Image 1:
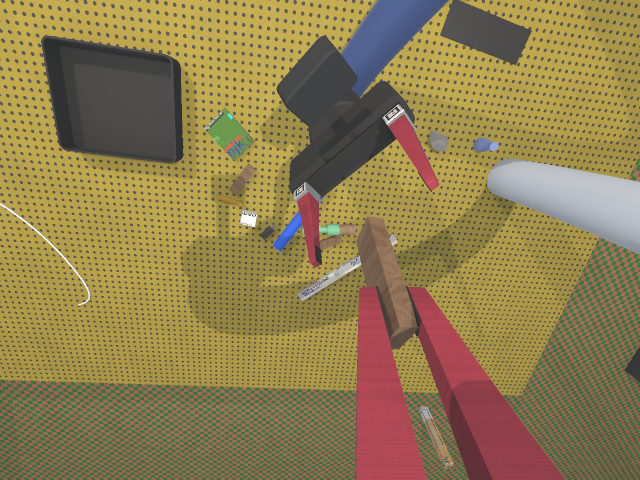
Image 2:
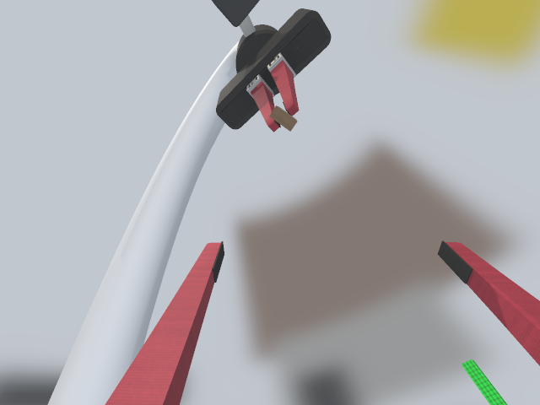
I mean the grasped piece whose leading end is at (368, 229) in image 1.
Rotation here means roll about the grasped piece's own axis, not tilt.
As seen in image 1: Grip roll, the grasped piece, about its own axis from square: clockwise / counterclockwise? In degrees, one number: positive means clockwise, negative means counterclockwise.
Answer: 15.6
